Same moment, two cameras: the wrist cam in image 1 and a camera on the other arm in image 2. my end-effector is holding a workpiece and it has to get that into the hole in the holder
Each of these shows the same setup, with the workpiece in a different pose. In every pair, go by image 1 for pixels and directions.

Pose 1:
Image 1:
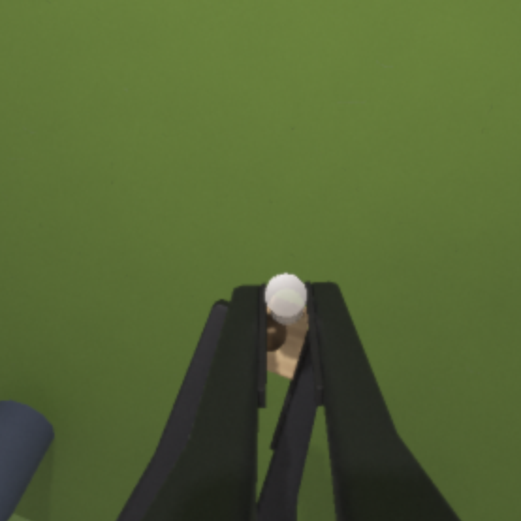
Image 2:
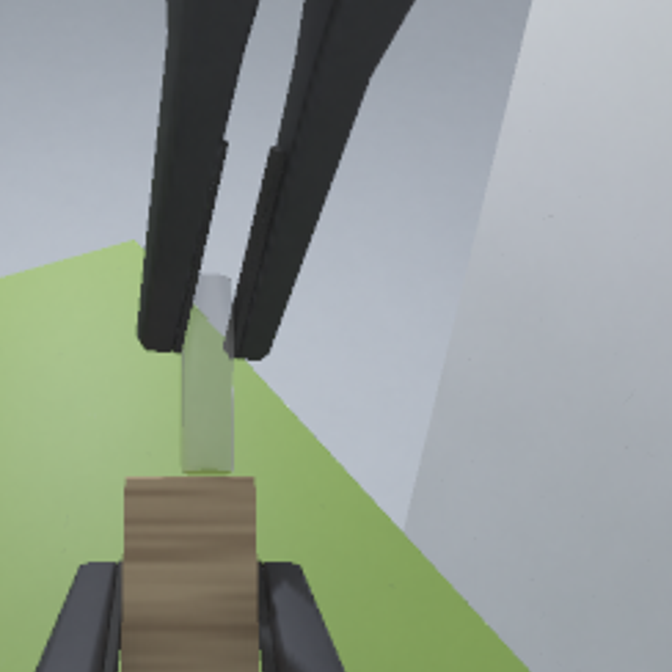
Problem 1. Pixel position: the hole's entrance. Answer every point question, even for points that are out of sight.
(268, 332)

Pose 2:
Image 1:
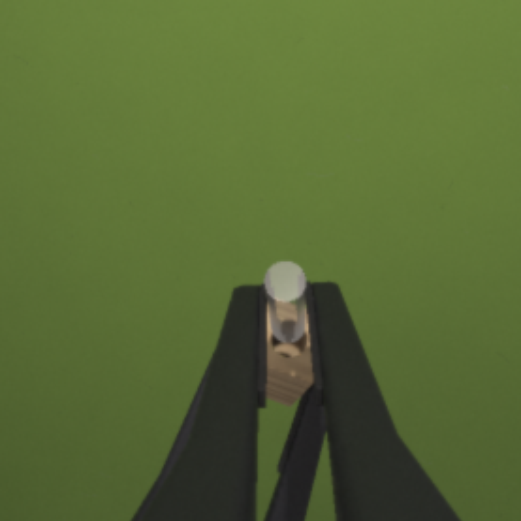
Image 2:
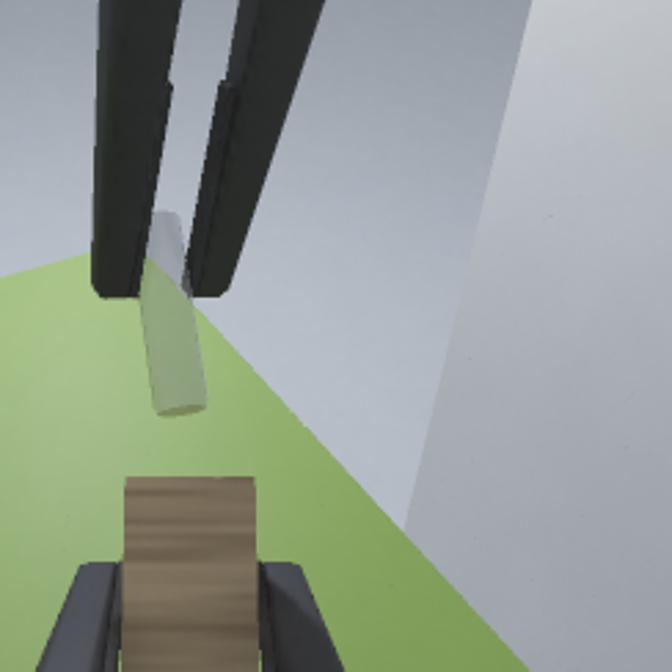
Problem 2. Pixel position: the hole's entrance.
(289, 338)

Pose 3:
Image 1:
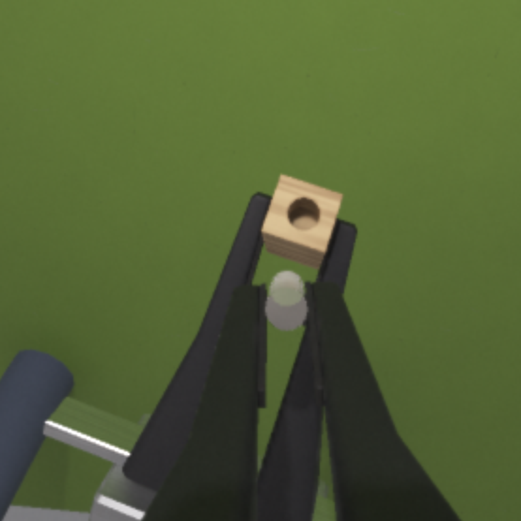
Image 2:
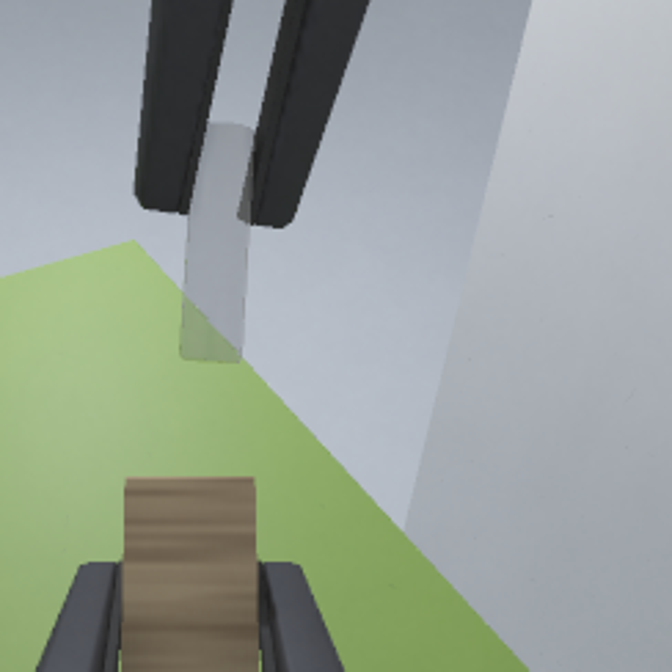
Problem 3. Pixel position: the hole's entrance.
(303, 213)

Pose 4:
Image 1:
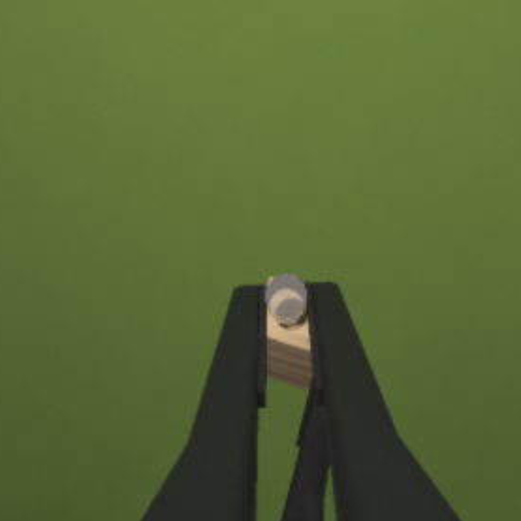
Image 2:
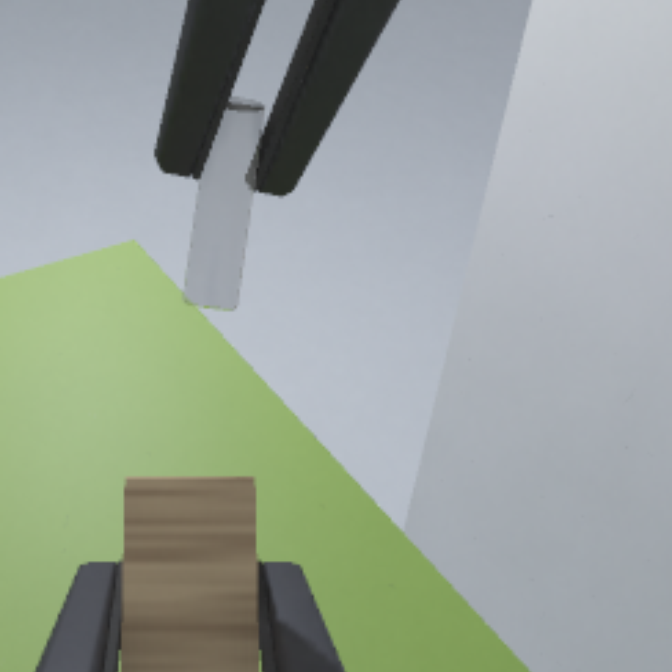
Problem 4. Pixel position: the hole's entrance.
(291, 313)

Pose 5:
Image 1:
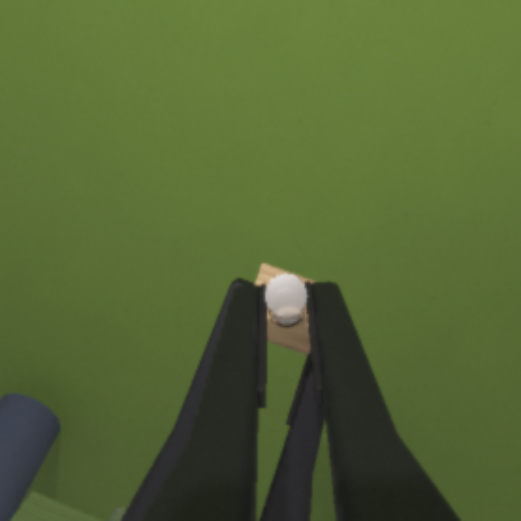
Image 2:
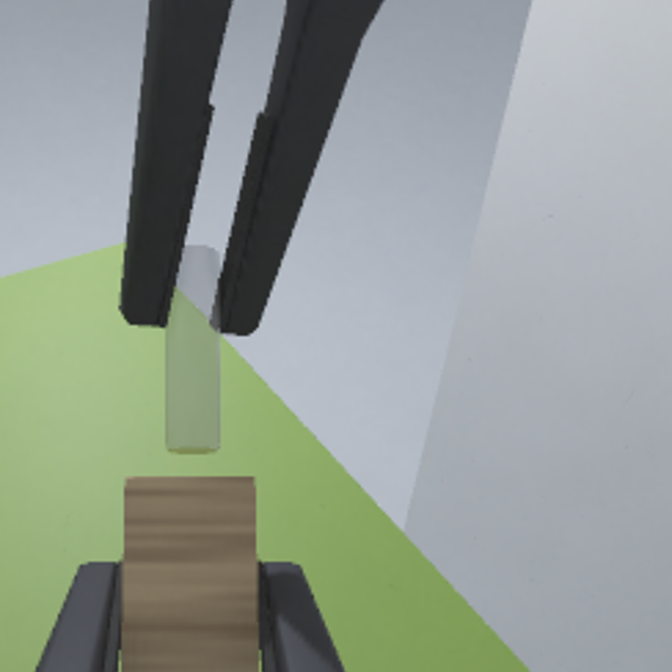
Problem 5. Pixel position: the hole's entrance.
(286, 308)
